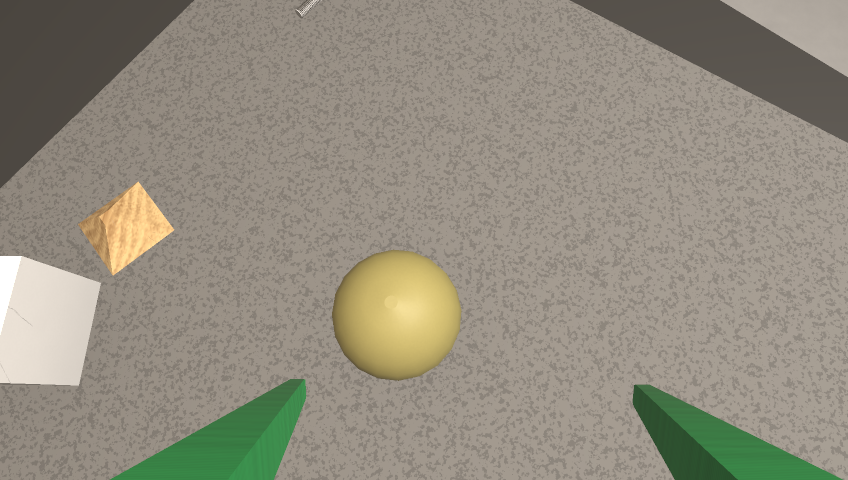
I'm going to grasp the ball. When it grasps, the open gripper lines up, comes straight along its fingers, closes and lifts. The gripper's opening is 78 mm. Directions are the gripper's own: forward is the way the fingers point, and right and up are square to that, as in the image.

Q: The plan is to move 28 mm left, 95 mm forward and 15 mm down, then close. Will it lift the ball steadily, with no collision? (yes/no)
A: yes

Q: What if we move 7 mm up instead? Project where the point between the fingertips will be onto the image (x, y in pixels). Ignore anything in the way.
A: [468, 364]

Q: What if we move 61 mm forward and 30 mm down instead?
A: [457, 380]

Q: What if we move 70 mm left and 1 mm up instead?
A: [178, 383]

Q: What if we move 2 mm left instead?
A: [460, 390]

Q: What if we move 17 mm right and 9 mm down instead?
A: [537, 427]

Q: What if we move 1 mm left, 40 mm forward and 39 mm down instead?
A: [457, 435]

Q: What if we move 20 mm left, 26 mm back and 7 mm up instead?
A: [371, 425]
